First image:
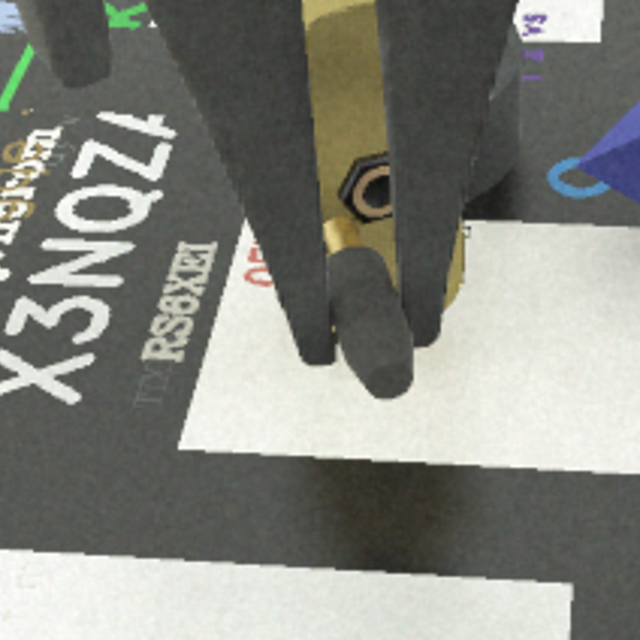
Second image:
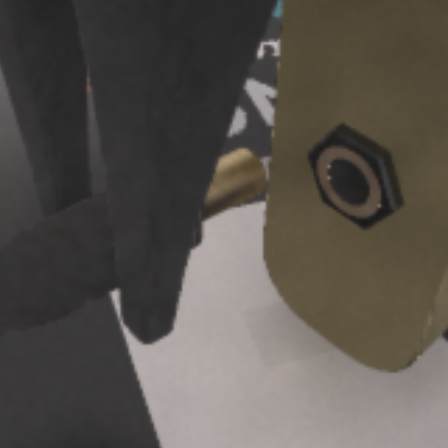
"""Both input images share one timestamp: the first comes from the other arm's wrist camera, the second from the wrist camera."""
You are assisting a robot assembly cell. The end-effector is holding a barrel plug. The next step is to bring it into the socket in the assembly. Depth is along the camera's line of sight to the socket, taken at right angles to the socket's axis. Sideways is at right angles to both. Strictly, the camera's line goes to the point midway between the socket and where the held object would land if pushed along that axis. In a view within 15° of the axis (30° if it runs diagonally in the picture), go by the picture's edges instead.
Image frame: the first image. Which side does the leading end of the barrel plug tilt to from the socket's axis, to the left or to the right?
right

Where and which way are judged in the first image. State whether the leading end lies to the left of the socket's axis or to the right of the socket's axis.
left

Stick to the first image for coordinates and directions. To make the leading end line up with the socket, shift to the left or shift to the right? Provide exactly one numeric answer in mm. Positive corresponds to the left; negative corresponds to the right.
-8.3

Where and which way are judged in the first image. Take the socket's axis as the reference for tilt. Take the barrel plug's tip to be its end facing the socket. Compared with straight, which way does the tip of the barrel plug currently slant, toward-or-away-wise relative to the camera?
Away from the camera

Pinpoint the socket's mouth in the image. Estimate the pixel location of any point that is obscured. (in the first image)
[381, 191]

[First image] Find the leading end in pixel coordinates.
[338, 228]

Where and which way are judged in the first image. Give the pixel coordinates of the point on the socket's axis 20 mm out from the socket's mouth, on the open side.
[428, 270]

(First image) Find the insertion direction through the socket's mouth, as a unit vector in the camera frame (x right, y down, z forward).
[-0.36, -0.67, 0.65]

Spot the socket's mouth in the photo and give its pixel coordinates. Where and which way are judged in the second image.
[348, 182]

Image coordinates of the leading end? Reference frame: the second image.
[254, 168]

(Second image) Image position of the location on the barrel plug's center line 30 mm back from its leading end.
[18, 286]

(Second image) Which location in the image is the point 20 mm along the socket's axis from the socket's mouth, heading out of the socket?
[223, 276]

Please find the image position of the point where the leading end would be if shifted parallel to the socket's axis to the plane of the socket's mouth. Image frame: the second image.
[289, 145]

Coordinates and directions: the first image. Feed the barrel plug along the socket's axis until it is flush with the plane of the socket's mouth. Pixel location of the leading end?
[325, 205]

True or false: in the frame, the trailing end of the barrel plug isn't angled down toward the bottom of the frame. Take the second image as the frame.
True
